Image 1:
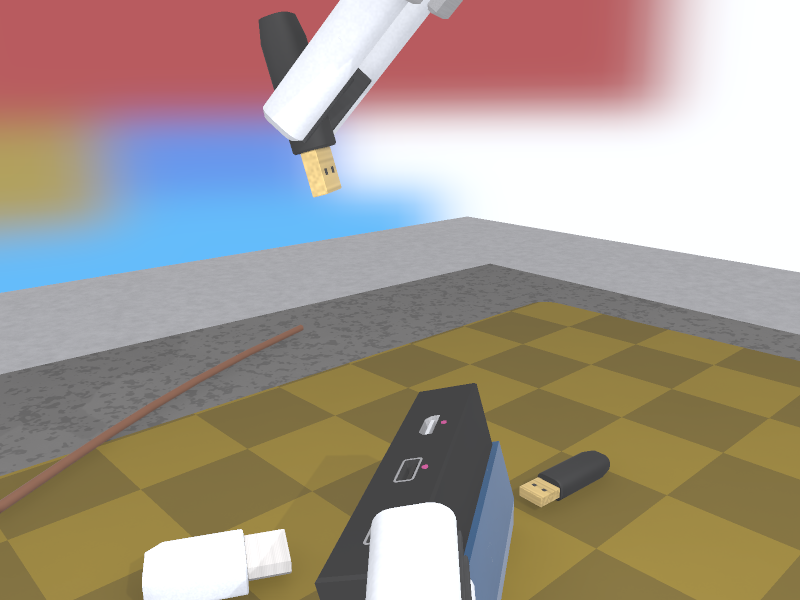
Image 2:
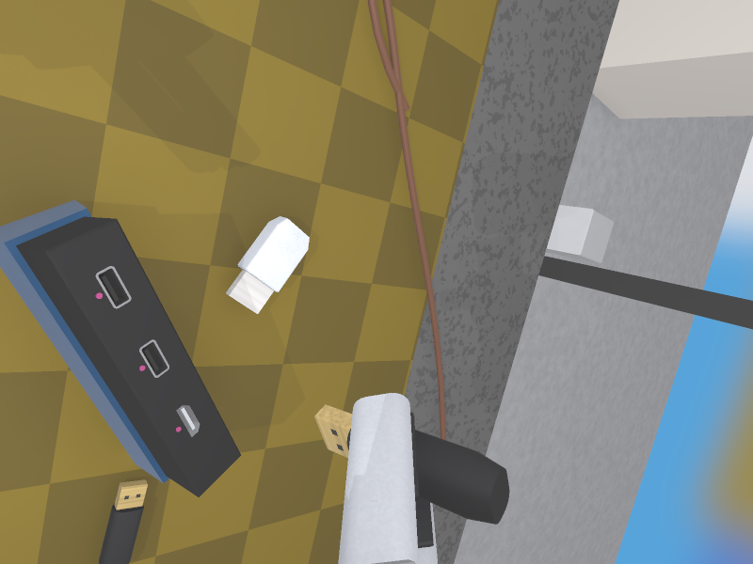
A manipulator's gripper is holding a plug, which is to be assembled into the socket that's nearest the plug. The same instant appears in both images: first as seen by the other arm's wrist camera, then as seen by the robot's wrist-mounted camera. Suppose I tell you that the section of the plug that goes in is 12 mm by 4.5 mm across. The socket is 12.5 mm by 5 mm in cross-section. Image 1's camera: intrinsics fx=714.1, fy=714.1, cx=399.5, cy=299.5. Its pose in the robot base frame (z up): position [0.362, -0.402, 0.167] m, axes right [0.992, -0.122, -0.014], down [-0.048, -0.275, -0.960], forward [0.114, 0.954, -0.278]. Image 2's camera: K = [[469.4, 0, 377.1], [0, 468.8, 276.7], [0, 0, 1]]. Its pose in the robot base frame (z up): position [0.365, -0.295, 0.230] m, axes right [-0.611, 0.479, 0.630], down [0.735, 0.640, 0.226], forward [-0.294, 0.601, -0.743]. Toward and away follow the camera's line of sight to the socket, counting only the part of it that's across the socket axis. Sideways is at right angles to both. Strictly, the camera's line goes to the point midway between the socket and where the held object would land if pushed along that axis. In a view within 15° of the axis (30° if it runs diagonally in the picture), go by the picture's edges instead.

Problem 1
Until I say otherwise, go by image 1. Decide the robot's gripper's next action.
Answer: It's lined up and straight, so push it straight in.
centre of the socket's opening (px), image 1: [408, 469]
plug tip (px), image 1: [327, 192]
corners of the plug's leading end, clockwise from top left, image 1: [312, 197], [327, 191], [342, 188], [328, 193]
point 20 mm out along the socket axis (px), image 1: [390, 408]
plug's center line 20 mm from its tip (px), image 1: [306, 120]
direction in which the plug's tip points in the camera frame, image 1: [0.26, 0.94, 0.21]
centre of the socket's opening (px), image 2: [154, 358]
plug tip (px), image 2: [326, 426]
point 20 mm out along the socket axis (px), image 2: [185, 371]
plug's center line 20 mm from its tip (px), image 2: [389, 451]
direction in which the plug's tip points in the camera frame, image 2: [-0.80, -0.10, 0.59]
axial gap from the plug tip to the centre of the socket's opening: 85.2 mm
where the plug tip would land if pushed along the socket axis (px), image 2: [154, 358]
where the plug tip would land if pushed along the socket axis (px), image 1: [408, 469]
